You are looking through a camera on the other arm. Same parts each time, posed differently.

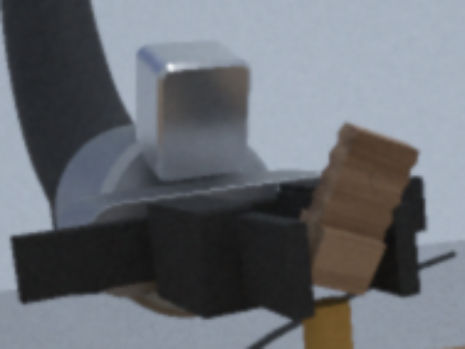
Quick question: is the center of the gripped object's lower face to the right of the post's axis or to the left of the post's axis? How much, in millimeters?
0 mm
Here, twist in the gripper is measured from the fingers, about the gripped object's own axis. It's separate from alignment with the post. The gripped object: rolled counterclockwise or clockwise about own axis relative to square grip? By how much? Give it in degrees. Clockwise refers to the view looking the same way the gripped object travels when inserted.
clockwise, 3 degrees
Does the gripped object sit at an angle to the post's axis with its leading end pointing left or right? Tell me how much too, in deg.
left, 26 degrees
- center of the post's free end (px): [325, 302]

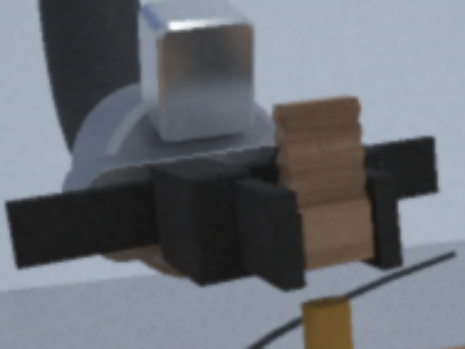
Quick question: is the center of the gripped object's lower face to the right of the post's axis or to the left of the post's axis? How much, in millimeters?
right, 2 mm
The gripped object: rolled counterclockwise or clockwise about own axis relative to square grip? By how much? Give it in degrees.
0 degrees
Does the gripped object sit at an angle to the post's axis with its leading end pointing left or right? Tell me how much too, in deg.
right, 1 degree
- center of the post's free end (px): [325, 302]

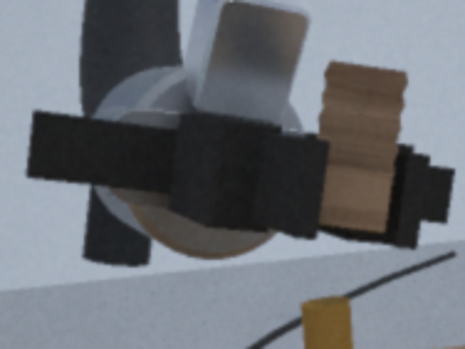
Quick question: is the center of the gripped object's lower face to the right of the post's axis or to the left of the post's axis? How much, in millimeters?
right, 6 mm
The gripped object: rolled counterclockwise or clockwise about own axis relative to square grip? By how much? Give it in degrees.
clockwise, 21 degrees
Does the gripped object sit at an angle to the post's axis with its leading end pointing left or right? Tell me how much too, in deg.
left, 12 degrees
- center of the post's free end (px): [325, 302]

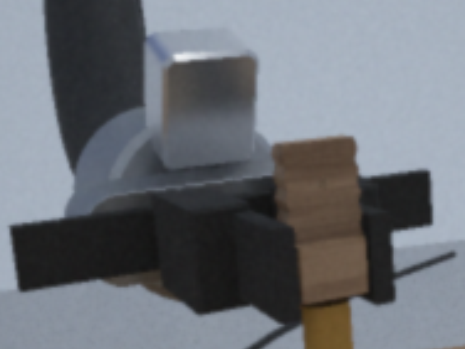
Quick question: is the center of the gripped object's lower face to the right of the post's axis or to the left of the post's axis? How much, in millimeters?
0 mm
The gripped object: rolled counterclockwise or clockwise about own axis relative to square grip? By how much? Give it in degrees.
0 degrees
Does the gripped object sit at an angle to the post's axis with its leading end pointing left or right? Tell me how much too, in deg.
0 degrees
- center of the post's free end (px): [325, 302]
